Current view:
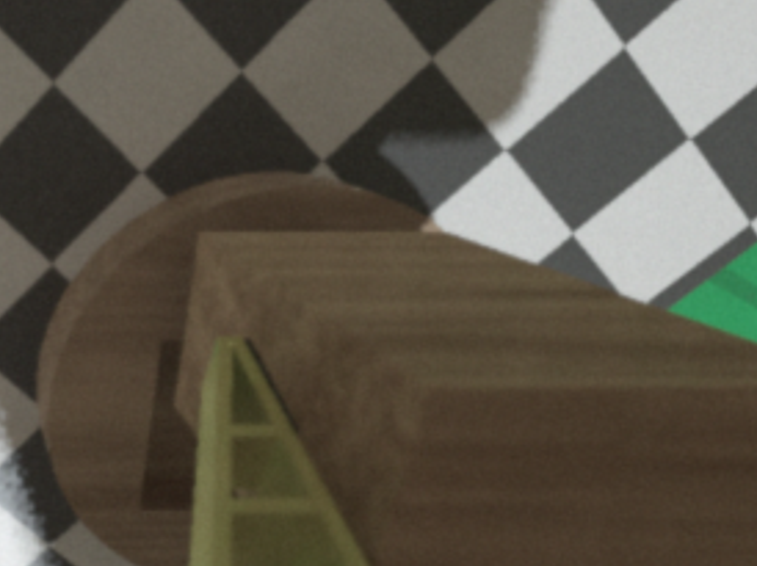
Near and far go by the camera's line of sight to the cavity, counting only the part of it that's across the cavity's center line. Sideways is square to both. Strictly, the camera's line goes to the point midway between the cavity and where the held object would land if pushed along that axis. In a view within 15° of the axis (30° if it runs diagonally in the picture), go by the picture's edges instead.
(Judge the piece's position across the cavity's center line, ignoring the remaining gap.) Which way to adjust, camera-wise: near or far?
Far.

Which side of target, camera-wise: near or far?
Near.

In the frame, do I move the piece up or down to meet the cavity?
down

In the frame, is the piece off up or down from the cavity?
up

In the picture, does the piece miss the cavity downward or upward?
It misses upward in the picture.
